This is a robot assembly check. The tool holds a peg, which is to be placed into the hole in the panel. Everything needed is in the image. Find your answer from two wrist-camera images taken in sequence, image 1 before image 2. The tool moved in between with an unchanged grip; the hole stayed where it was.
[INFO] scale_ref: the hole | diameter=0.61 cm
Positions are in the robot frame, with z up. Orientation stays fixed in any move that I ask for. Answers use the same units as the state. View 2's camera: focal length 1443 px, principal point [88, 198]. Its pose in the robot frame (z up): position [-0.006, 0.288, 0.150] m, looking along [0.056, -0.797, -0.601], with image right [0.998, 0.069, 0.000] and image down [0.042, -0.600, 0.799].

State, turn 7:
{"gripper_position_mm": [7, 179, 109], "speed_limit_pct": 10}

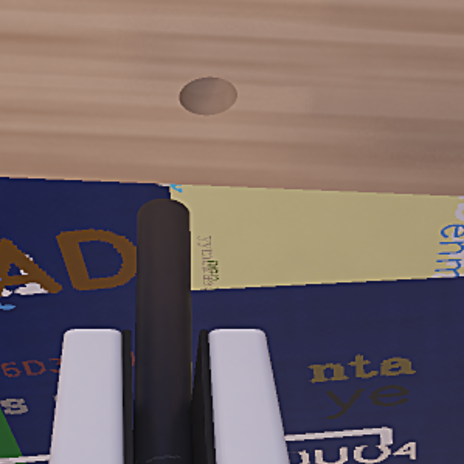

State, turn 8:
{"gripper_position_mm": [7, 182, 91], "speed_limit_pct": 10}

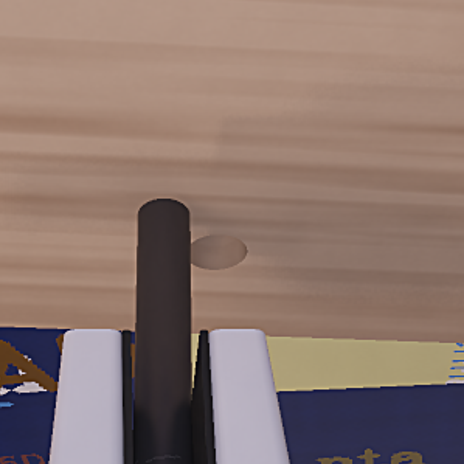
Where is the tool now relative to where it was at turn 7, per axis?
[0, 3, -18]
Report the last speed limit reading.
10%
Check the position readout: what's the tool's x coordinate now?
7
